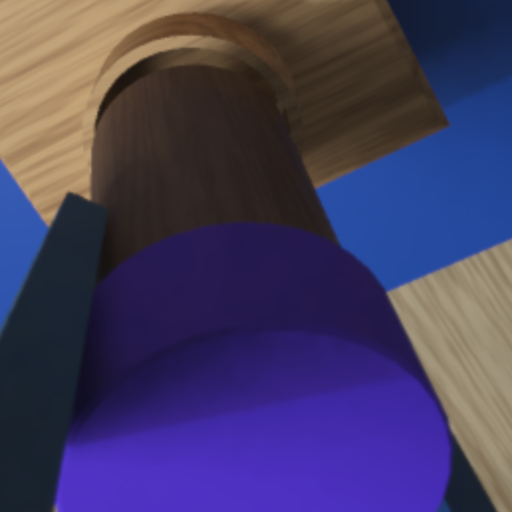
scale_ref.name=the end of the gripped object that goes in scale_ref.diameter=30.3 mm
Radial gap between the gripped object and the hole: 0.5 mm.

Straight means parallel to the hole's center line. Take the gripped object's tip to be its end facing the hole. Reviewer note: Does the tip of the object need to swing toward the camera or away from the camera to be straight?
The tip needs to swing 2° away from the camera.
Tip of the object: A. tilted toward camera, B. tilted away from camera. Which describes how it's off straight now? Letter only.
A
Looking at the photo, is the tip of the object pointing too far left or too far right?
It's pointing too far left.
